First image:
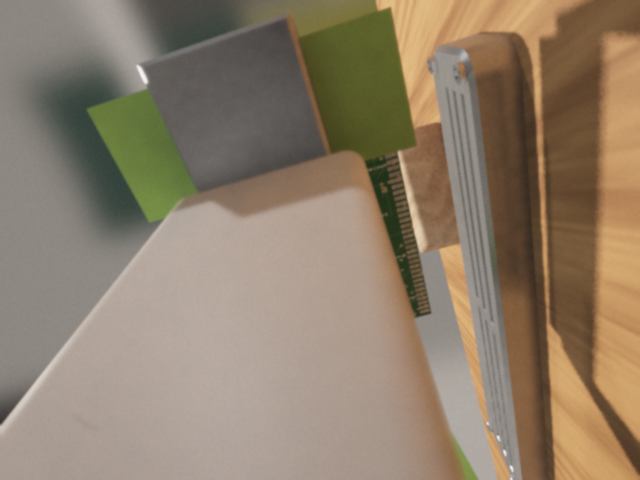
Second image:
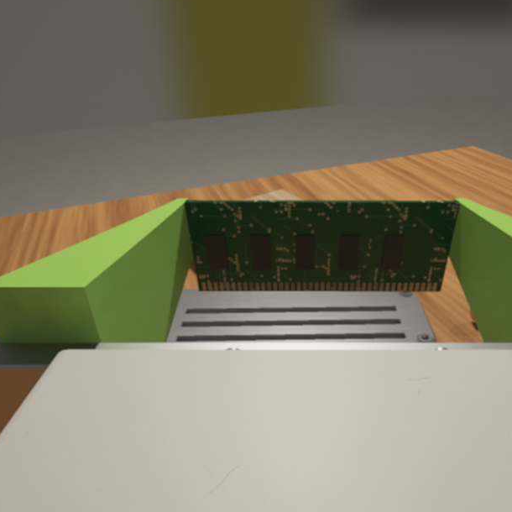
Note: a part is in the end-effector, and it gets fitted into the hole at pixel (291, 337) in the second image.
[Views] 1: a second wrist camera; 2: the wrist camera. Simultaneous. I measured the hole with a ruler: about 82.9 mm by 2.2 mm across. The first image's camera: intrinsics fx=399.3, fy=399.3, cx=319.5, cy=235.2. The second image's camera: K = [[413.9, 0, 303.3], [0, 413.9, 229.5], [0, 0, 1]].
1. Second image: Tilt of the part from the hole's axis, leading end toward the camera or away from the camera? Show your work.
Leading end at (319,290)
30 mm back along its center line: (321,213)
If it were straight, that would be at (321,211)
The difference has a component of 2.6 px toward the camera
At about 1.41 px/mm, that's 2.6 / 1.41 = 1.8 mm
Its tail end leans asin(1.8 / 30) = 3° that way, so its leading end points away from the camera
So: away

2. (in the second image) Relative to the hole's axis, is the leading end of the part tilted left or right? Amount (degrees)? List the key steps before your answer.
Leading end at (319,290)
30 mm back along its center line: (321,213)
If it were straight, that would be at (321,211)
The difference has a component of 0.2 px right
At about 3.26 px/mm, that's 0.2 / 3.26 = 0.1 mm
Its tail end leans asin(0.1 / 30) = 0° that way
So: 0°

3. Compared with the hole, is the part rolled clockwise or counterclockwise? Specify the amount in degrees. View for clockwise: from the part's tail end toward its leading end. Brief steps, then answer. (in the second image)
Across its leading end, its midline runs from (205,290) to (434,290)
Matched to the hole, that would run from (204,291) to (433,289)
So it's rolled about 1° clockwise
So: 1° clockwise

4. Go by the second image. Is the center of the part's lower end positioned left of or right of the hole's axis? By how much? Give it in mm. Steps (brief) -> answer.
Leading end at (319,290), hole at (291,337)
Gap along the axis ≈ 20.4 mm
Pushed straight in, it lands at (318,335)
Its miss has a component of 27.5 px right
Scale that way ≈ 2.74 px/mm
Offset = 27.5 / 2.74 = 10.0 mm
So: 10.0 mm right

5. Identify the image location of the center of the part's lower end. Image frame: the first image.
(410,213)

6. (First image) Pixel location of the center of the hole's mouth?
(479,225)

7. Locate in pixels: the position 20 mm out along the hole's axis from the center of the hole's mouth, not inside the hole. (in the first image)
(417,241)

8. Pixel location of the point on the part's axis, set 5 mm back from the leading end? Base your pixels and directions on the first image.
(395,218)

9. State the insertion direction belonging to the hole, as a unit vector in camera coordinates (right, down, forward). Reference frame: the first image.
[0.96, -0.25, -0.13]

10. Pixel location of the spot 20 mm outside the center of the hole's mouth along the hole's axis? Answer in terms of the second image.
(290,292)

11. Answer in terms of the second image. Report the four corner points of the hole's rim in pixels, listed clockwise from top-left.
(181,336), (400,333), (401,337), (179,340)

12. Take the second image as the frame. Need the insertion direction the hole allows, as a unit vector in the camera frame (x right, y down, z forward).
[0.00, 0.88, 0.47]

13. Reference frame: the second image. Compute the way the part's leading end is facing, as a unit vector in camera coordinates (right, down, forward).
[0.00, 0.85, 0.52]

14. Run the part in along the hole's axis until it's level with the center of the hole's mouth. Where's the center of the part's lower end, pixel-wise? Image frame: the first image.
(475,196)

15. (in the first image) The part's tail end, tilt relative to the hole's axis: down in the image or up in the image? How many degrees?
2° down

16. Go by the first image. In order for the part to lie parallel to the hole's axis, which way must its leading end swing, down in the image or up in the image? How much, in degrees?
2° down

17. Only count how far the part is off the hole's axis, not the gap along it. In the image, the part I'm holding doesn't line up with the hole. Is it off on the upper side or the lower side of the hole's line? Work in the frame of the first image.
upper

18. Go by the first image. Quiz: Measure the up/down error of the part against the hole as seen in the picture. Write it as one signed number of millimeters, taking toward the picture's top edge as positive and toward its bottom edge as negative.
+9.1 mm
